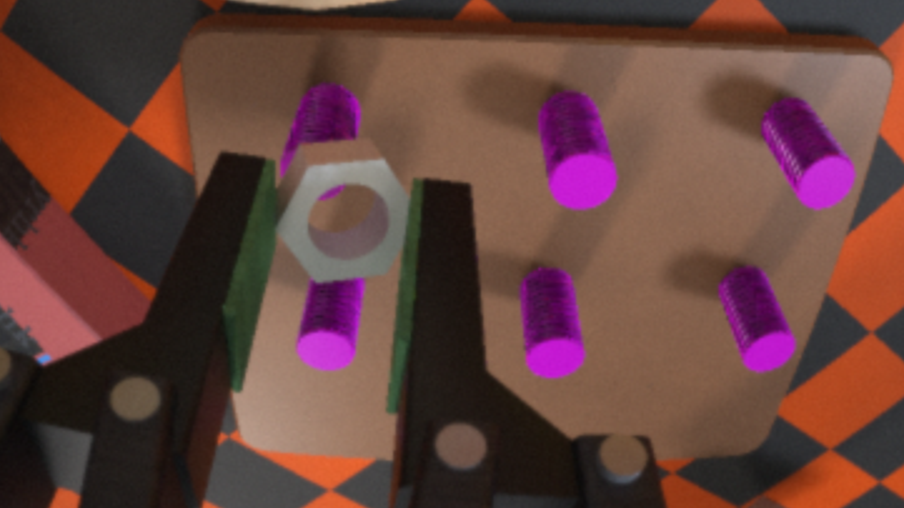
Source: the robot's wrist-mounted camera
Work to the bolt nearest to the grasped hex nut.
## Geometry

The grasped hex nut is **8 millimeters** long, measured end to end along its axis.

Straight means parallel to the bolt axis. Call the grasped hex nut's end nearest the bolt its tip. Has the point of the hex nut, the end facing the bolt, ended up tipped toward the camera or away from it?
Away from it

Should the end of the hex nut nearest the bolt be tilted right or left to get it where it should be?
right

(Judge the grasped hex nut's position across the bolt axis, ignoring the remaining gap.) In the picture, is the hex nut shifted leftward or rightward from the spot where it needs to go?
It's shifted rightward.

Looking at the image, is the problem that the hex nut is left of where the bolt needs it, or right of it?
It's right of it.
